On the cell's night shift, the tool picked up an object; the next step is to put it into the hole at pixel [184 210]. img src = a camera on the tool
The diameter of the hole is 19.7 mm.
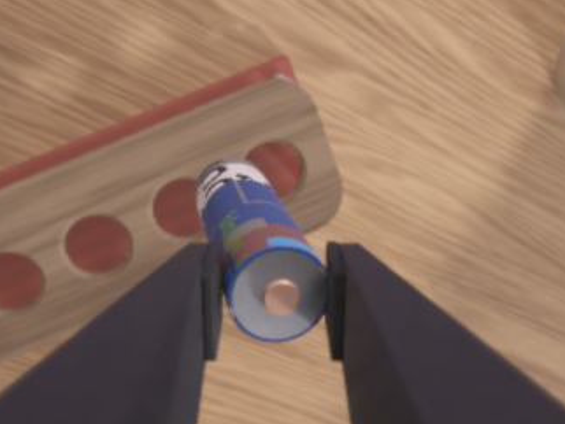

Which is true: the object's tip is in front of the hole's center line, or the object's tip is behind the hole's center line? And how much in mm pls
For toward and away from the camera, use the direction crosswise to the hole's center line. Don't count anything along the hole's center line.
13 mm in front
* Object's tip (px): [230, 192]
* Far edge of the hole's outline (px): [194, 238]
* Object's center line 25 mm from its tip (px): [245, 223]
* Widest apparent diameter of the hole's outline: 64 px
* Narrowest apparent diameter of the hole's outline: 60 px
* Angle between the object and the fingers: 10.6°
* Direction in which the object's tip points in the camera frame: [-0.17, -0.34, 0.92]
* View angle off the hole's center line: 17.5°
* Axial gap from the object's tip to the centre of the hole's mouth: 40 mm
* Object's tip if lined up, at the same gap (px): [195, 255]
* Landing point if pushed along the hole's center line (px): [213, 157]
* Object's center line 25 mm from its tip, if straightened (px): [245, 222]
